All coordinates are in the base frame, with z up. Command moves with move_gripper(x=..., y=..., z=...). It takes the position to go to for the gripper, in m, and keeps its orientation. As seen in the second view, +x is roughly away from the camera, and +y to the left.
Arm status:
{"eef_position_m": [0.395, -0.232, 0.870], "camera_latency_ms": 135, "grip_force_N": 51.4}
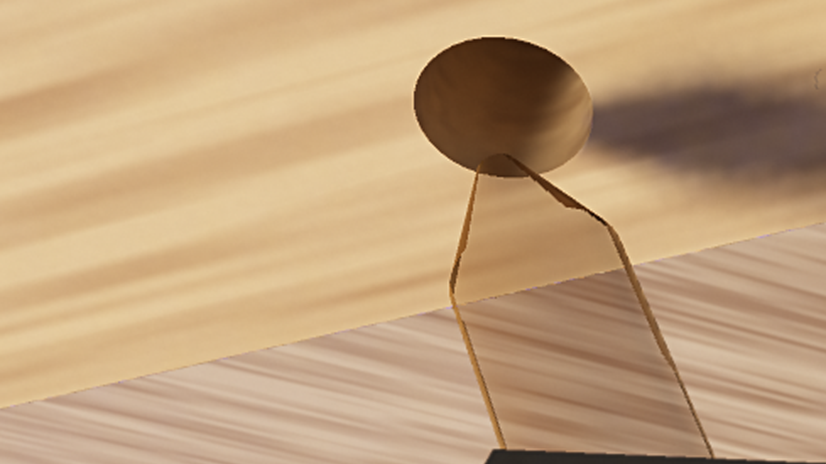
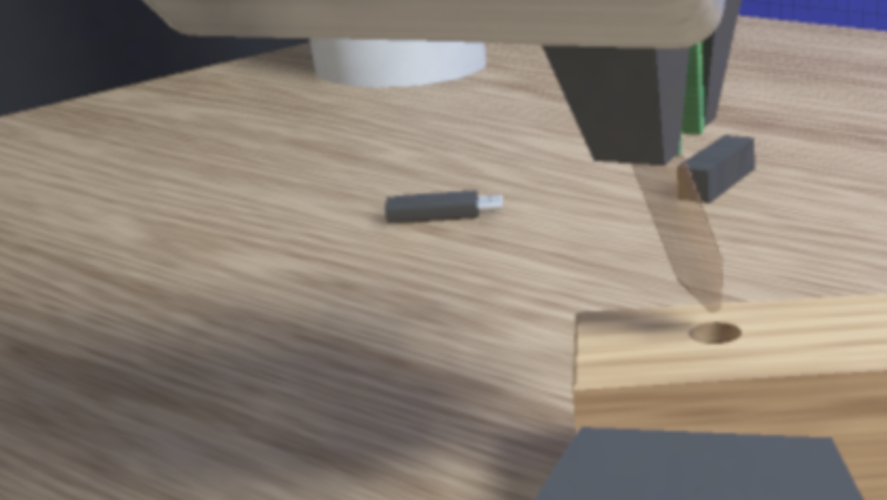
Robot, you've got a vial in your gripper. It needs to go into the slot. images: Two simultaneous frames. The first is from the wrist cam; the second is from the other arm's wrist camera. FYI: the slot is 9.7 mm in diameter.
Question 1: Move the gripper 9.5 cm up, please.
move_gripper(x=0.395, y=-0.232, z=0.965)
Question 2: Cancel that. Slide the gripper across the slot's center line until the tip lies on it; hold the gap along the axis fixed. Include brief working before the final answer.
Now at [0.395, -0.232, 0.870]
Move by [-0.001, 0.000, 0.000]
x: 0.395 - 0.001 = 0.394
y: -0.232 + 0.000 = -0.232
z: 0.870 + 0.000 = 0.870
=> move_gripper(x=0.394, y=-0.232, z=0.870)
